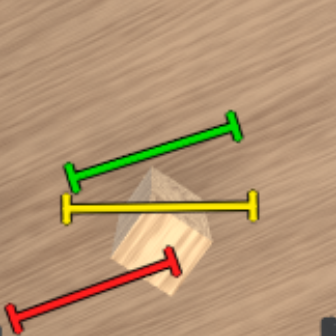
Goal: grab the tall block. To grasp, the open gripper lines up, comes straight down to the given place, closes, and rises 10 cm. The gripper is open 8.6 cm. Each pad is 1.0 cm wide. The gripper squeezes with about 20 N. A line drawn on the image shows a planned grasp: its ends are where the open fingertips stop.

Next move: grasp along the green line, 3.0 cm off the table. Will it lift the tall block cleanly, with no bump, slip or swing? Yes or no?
No
